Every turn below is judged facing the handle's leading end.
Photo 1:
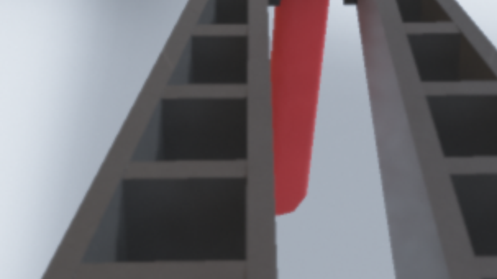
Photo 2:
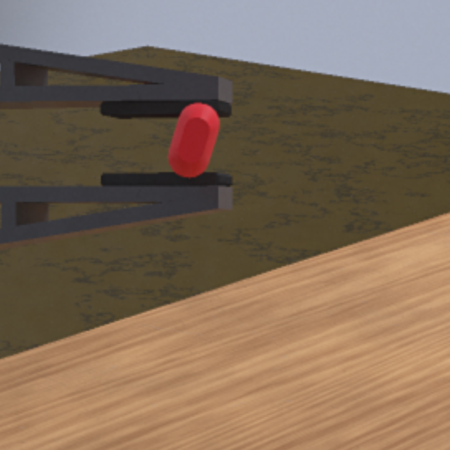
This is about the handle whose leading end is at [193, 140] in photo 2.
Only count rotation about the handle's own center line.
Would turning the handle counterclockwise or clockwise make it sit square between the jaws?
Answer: counterclockwise
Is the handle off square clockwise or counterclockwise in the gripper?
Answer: clockwise
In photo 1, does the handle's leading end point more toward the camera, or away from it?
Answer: away
